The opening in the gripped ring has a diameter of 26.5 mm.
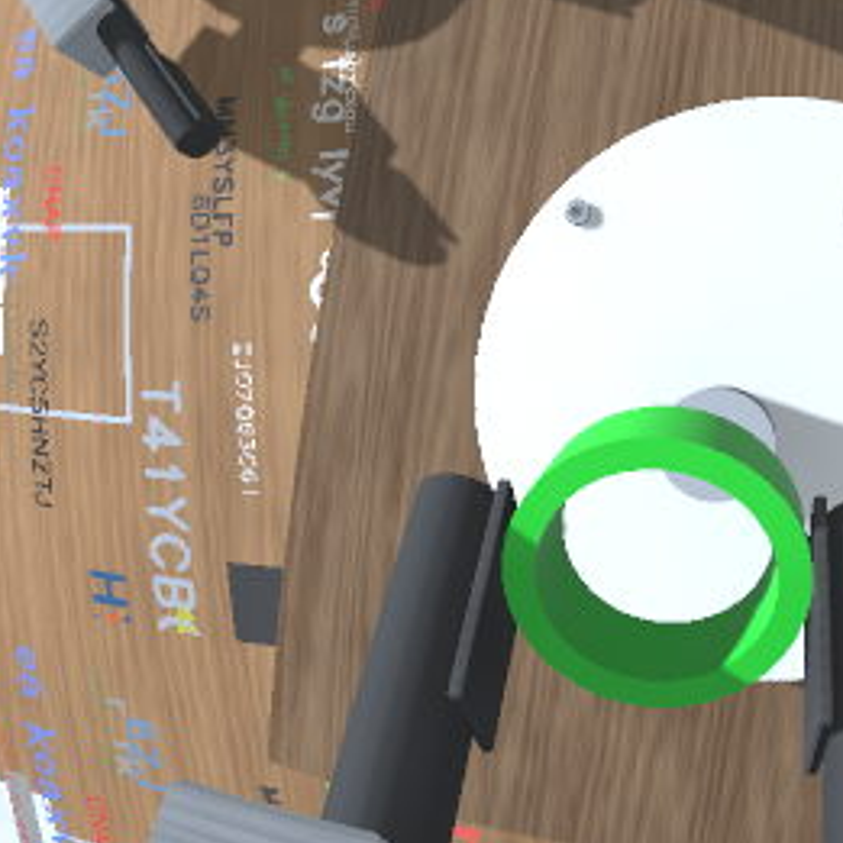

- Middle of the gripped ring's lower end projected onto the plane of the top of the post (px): (711, 464)
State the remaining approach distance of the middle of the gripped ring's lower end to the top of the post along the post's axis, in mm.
Unclear from nearly end-on: about 68 to 90 mm. A side view would settle it.
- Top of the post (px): (715, 445)
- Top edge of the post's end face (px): (715, 388)
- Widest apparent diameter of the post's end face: 119 px
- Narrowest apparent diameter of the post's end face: 113 px
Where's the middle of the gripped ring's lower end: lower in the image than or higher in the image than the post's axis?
Lower
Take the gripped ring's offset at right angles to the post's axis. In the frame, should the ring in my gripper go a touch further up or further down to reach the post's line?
up
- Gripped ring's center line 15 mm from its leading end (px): (656, 573)
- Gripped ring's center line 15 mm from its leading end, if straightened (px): (652, 553)
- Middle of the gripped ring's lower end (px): (667, 531)
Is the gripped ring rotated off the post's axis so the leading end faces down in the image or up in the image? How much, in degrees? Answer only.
Up, 9°
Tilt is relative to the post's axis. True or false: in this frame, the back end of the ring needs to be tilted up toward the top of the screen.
True
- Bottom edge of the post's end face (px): (715, 502)
